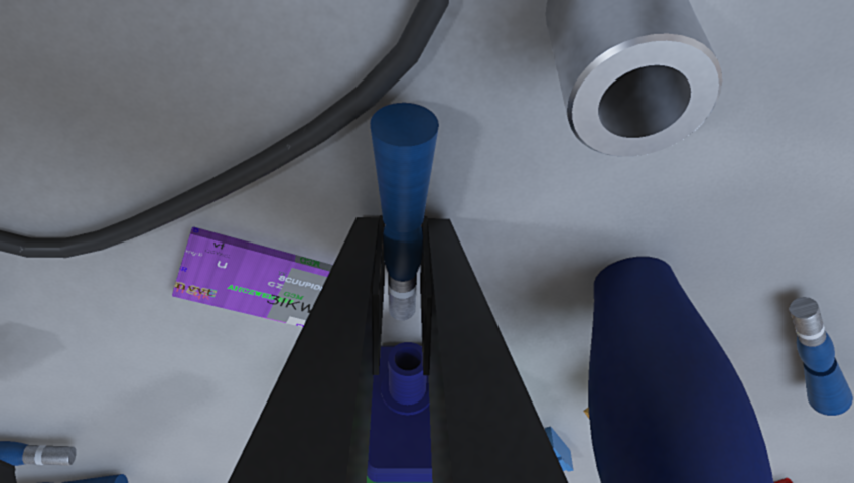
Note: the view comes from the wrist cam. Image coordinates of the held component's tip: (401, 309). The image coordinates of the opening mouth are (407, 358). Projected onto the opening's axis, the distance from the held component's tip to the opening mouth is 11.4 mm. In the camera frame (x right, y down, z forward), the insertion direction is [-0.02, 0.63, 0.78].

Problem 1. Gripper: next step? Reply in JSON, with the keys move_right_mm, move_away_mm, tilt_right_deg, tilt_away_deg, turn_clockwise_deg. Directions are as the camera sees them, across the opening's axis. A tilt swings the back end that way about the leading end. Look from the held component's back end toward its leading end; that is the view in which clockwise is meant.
{"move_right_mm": 1.4, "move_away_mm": -5.6, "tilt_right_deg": 0, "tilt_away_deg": -1, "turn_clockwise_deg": 0}
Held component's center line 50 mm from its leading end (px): (404, 130)
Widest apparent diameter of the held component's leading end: 27 px
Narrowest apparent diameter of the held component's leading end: 22 px
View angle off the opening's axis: 31°
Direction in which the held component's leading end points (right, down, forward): [-0.03, 0.64, 0.77]
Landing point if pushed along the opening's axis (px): (401, 337)
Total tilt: 1°
